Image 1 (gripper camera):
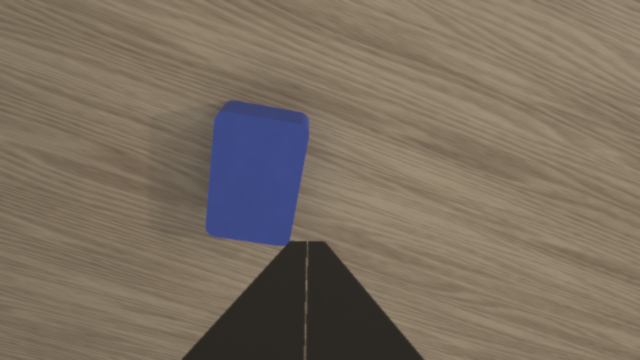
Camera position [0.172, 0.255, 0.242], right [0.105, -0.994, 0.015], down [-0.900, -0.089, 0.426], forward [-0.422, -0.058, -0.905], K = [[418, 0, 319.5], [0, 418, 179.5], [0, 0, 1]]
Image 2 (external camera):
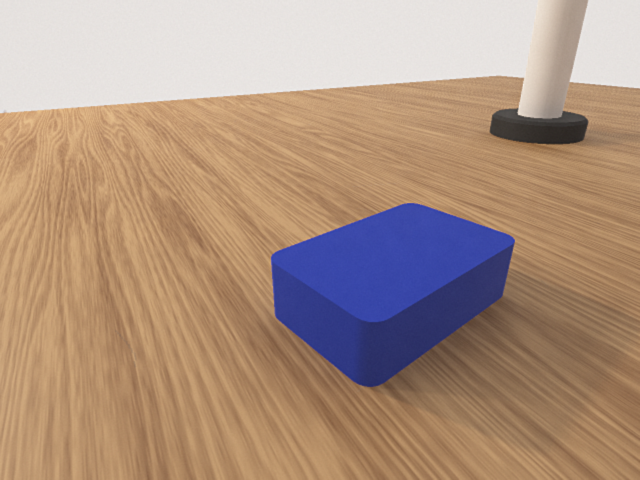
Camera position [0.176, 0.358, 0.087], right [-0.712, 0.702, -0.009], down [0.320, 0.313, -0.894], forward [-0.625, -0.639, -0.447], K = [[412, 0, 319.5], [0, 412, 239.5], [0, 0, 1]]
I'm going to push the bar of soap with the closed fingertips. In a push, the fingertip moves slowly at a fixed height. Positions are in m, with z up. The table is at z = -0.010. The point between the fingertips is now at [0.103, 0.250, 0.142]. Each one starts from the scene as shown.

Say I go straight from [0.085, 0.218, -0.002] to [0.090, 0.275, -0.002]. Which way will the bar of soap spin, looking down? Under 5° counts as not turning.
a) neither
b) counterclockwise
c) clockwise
b

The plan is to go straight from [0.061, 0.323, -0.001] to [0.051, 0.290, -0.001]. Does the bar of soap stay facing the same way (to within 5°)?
No.

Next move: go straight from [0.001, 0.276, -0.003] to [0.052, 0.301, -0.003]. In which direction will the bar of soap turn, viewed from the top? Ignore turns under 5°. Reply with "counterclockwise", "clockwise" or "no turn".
clockwise

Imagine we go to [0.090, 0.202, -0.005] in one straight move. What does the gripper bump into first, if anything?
Nothing

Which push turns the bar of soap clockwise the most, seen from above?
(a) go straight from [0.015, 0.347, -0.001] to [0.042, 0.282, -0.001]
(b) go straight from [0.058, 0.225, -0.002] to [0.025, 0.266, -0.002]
(b)

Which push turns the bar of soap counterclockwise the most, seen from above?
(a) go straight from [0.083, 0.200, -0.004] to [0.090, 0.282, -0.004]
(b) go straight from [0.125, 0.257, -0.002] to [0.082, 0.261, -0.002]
(a)

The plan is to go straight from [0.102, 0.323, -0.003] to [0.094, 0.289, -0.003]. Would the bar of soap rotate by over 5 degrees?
Yes

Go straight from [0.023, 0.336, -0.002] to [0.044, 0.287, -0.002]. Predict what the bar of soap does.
It slides, and turns counterclockwise by about 20° (seen from above).
